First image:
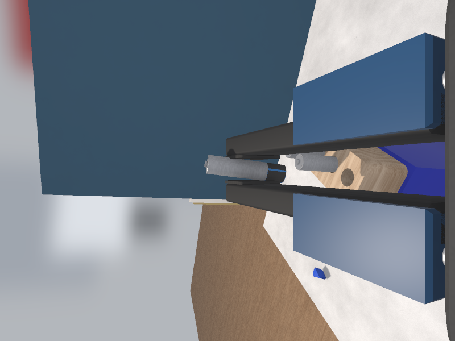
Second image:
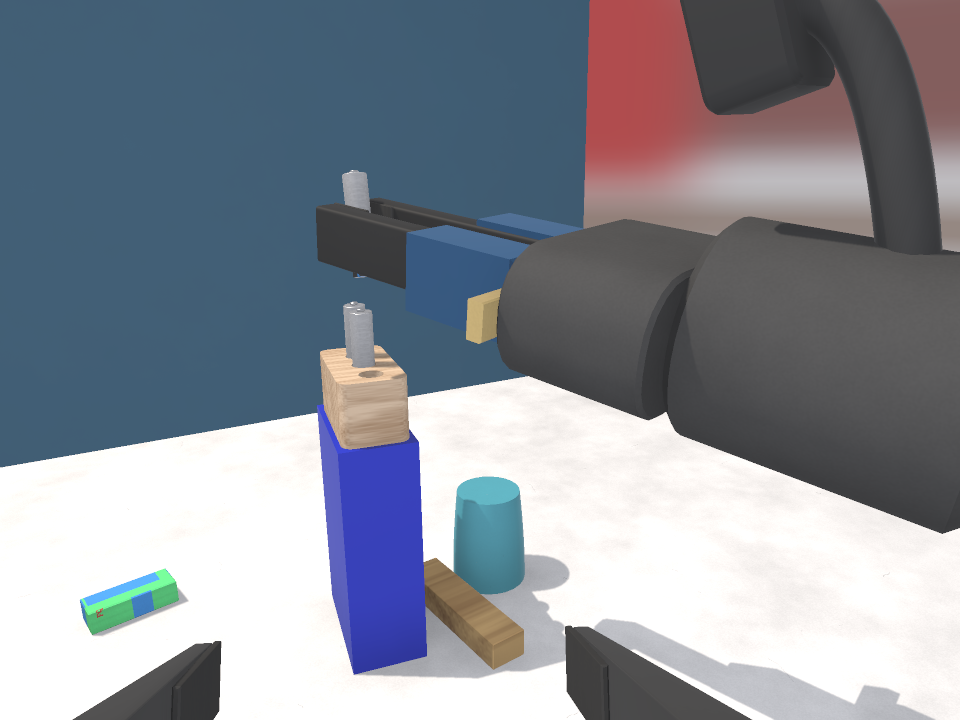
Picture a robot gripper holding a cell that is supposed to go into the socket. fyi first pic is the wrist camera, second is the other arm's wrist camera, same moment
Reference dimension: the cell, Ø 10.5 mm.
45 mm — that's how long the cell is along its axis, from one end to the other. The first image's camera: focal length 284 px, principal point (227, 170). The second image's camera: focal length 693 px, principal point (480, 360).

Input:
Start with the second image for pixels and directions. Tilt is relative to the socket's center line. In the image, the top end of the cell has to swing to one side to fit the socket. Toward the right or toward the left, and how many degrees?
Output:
Toward the right, 3°

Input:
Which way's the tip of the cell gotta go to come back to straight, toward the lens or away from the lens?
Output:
Away
